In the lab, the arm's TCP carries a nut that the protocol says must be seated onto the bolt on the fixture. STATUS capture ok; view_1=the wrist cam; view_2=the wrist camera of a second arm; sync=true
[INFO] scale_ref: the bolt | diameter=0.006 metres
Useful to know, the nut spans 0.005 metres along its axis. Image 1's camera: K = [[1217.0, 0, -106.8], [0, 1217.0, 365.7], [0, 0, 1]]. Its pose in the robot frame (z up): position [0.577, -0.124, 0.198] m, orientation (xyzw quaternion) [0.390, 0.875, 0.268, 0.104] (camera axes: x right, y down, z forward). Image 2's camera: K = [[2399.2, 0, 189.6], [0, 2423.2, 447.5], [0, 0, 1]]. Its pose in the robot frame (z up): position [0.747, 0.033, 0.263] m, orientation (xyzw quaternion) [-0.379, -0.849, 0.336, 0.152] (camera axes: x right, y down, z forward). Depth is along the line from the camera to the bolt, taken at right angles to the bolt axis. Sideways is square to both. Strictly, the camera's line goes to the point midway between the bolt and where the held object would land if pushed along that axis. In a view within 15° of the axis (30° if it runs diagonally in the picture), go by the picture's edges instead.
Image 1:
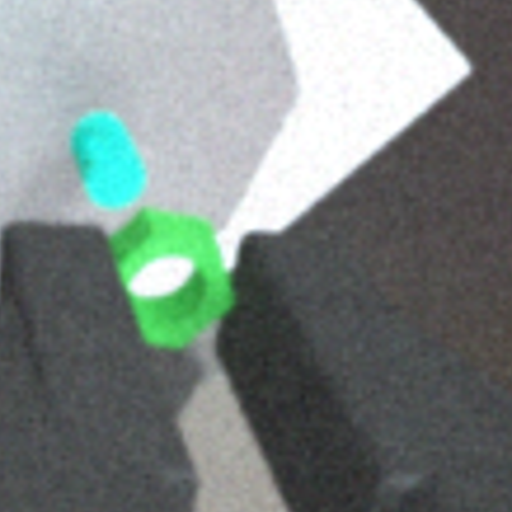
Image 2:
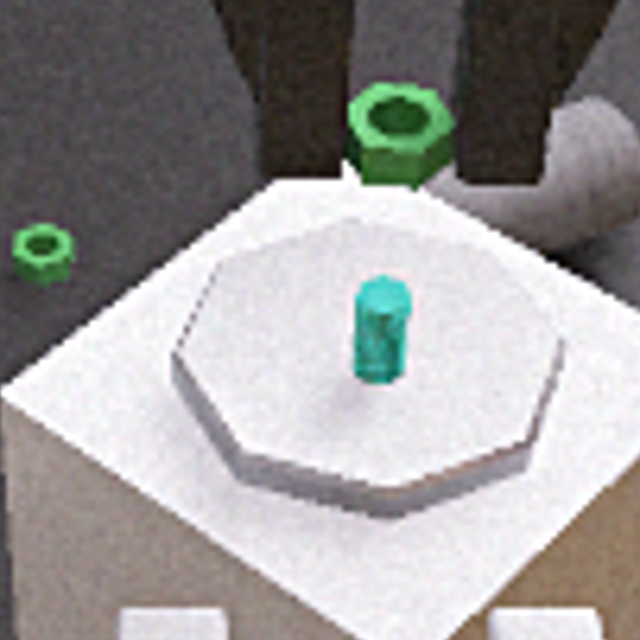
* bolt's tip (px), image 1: (116,182)
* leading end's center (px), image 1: (155,262)
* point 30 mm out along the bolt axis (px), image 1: (187,351)
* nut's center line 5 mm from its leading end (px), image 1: (168,292)
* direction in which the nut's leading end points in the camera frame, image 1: [-0.03, -0.55, 0.83]
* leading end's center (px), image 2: (395,158)
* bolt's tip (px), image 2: (384,294)
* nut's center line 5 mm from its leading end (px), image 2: (398,118)
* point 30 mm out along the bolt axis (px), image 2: (403,60)
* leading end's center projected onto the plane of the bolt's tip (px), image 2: (384,289)
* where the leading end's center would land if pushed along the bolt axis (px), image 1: (117,174)
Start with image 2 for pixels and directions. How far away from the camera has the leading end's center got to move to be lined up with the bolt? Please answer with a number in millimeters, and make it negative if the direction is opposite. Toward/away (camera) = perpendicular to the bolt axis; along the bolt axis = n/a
-0.8
